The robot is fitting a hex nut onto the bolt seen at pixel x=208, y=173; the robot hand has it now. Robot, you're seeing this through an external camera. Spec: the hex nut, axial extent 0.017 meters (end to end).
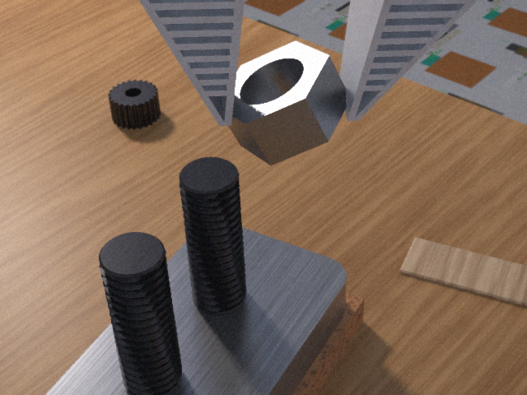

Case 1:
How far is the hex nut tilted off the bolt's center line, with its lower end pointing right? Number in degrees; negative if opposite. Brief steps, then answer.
Lower end at (295, 123)
10 mm back along its center line: (281, 98)
If it were straight, that would be at (294, 95)
The difference has a component of 13.5 px left
At about 3.36 px/mm, that's 13.5 / 3.36 = 4.0 mm
Its top leans asin(4.0 / 10) = 24° that way, so its lower end points right
Answer: 24
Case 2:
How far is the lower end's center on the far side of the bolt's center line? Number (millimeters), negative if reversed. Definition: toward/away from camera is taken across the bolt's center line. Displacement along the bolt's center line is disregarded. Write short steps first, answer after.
Lower end at (295, 123), bolt at (208, 173)
Gap along the axis ≈ 20.3 mm
Pushed straight on, it lands at (295, 175)
Its miss has a component of 6.8 px closer to the camera
Scale that way ≈ 1.9 px/mm
Offset = 6.8 / 1.9 = 3.6 mm
Answer: -3.6
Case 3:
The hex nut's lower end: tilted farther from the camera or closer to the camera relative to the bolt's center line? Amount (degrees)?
1° farther
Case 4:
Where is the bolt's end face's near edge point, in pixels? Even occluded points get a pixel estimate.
(208, 191)
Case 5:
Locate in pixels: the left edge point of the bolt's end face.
(180, 175)
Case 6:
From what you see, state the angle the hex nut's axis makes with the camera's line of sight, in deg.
57
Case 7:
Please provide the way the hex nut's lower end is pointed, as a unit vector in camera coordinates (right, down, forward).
[0.44, 0.68, 0.59]
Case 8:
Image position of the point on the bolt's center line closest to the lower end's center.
(203, 121)
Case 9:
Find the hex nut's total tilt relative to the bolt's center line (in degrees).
24
